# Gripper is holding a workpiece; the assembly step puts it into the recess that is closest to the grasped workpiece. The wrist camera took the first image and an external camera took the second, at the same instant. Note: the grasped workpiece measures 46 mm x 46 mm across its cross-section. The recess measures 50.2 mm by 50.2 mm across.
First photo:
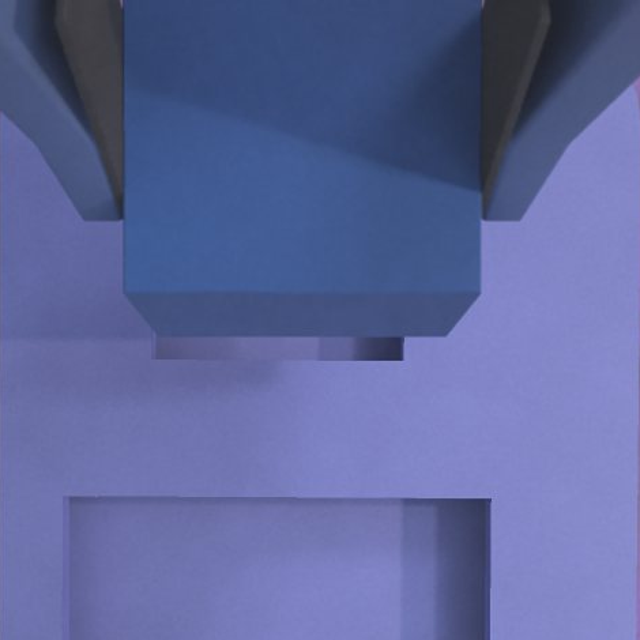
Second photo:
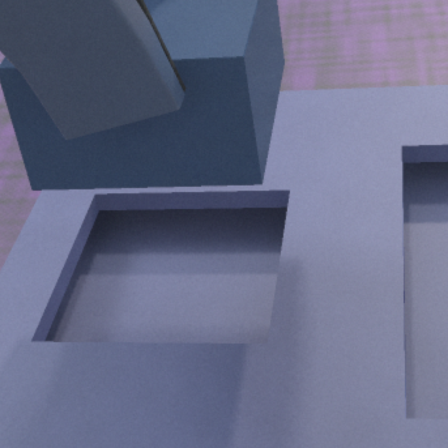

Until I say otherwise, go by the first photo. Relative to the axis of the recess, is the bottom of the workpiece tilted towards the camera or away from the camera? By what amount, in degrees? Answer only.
0°
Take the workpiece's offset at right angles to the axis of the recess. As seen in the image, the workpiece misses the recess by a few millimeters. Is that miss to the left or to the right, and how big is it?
To the right, 5 mm
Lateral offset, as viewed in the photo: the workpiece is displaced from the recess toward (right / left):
Right
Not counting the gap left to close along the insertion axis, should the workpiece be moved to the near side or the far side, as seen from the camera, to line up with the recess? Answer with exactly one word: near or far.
far
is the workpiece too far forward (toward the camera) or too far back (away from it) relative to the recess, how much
too far forward, 4 mm
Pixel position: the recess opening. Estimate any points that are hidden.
(278, 233)
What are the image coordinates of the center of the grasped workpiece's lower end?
(302, 192)
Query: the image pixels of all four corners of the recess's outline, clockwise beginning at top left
(152, 105), (405, 107), (403, 361), (151, 359)
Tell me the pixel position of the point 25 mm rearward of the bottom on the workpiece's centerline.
(302, 123)
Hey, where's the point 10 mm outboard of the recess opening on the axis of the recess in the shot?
(276, 216)
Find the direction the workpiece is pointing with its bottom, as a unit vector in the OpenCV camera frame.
[0.00, -0.01, 1.00]
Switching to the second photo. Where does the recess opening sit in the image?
(170, 259)
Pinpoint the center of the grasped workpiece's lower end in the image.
(168, 122)
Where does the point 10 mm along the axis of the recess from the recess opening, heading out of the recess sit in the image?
(163, 225)
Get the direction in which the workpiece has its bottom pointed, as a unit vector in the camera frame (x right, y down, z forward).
[0.12, 0.86, 0.49]
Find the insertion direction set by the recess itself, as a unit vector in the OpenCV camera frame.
[0.12, 0.86, 0.49]
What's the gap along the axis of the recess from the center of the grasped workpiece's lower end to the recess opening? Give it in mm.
34 mm
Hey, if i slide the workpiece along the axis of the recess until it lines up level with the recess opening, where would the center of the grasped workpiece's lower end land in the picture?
(192, 245)
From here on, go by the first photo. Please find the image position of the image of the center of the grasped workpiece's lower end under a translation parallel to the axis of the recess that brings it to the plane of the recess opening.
(302, 255)
